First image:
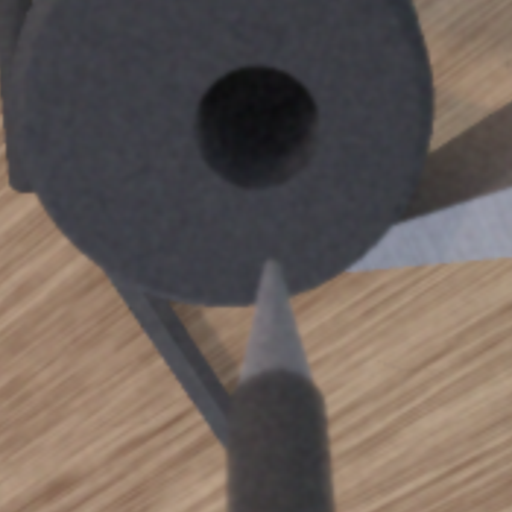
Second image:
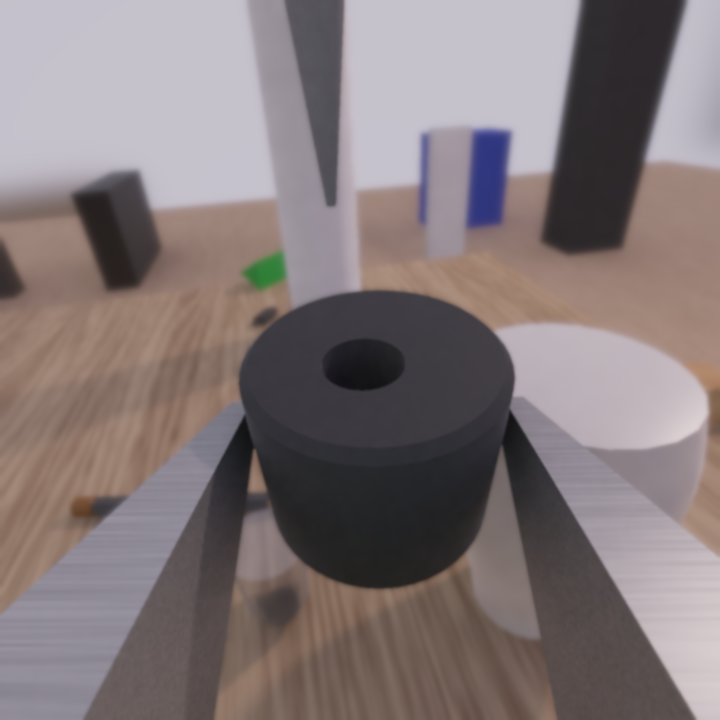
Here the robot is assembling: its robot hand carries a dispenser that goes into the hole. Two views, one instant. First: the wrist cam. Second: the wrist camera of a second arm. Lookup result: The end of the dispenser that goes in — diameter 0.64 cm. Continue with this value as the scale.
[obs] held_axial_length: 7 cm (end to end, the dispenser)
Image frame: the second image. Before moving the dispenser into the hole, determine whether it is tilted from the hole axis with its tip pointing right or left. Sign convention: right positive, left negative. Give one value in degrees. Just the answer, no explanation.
0

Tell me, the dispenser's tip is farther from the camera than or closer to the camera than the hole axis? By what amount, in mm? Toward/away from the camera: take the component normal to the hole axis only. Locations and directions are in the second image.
Farther, 0.4 mm
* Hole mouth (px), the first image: x=257, y=129
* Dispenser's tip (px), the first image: x=272, y=266
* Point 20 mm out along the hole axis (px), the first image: x=257, y=216
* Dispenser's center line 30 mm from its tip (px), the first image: x=278, y=467
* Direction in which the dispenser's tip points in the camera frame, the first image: [-0.01, -0.64, 0.77]
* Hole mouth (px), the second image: x=363, y=362
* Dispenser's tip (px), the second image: x=331, y=205
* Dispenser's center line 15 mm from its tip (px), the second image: x=319, y=55
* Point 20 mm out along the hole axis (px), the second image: x=357, y=238
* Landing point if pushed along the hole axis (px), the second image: x=343, y=362
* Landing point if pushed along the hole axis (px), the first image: x=269, y=155

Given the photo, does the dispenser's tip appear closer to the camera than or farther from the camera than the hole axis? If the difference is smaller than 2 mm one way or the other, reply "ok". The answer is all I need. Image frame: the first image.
Farther

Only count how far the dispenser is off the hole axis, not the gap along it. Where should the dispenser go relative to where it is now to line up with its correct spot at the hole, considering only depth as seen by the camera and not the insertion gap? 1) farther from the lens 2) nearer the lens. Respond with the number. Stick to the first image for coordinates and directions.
2
